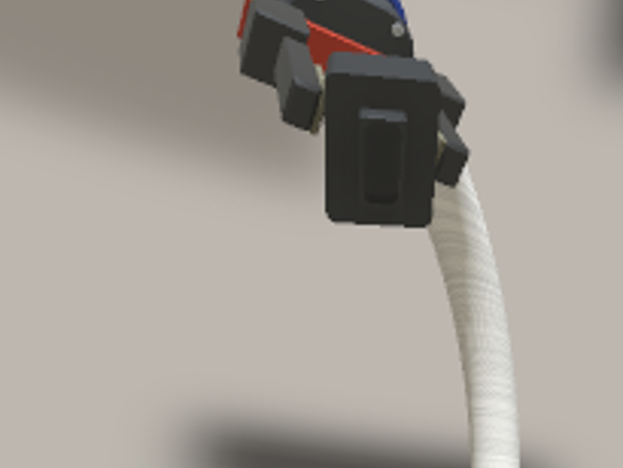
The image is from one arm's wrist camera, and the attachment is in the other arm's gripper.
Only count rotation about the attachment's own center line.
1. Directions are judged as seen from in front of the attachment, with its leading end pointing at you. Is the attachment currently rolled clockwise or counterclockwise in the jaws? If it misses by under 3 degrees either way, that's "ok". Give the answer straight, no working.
Counterclockwise

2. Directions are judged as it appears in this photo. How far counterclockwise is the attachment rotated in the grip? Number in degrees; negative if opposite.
18.8

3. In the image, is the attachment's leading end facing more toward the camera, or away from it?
Toward
